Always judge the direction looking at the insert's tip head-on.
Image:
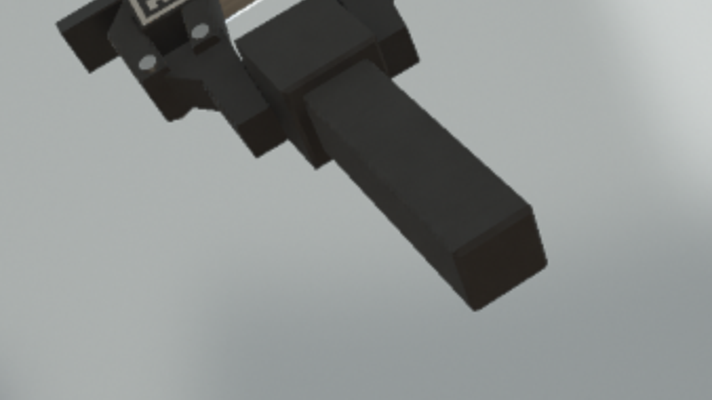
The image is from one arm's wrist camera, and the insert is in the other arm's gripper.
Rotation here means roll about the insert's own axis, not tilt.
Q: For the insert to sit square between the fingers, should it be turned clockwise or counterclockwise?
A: Counterclockwise
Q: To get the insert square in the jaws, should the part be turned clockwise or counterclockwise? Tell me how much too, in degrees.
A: Counterclockwise, 4.2°
